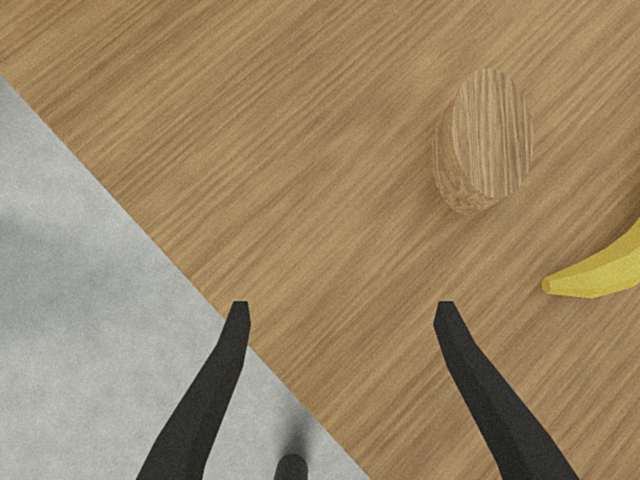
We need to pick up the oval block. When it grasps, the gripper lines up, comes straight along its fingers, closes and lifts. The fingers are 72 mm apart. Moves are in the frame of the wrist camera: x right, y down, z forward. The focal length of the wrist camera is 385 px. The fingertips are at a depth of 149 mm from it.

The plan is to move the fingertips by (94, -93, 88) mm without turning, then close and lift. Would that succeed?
Yes

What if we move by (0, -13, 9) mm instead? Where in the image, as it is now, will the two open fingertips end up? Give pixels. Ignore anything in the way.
(253, 278) and (429, 278)

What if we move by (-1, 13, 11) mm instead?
(252, 340) and (426, 340)

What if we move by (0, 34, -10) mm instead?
(244, 412) and (443, 411)

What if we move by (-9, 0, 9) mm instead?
(231, 309) and (406, 309)

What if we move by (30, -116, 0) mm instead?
(327, 13) and (513, 14)

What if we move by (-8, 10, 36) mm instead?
(247, 319) and (397, 319)

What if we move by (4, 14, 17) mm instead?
(267, 337) and (433, 337)

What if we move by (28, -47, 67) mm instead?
(320, 207) and (449, 207)
